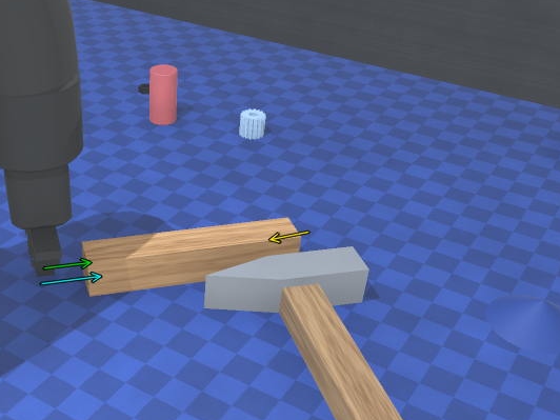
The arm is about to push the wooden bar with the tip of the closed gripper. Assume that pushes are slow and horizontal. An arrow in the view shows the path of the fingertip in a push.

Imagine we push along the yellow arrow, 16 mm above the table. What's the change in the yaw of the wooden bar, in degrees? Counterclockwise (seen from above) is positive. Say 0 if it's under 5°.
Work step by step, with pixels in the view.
The push goes from [308, 232] to [270, 239].
In the view, it goes mostly left.
The center of mass is at [191, 255].
The push's line passes through the center of mass.
Pushing left, through the center of mass, slides it with almost no turn.
Answer: 0
